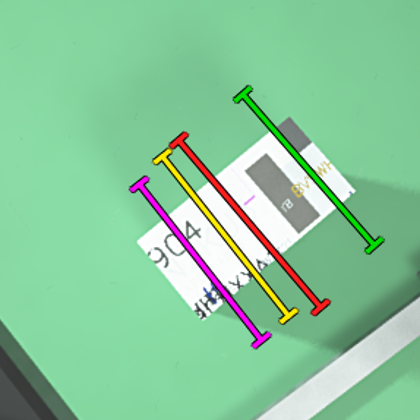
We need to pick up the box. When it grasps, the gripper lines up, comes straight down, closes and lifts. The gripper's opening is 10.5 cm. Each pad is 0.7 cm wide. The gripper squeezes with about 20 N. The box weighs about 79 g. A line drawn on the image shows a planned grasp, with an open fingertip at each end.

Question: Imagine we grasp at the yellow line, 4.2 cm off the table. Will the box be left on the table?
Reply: No
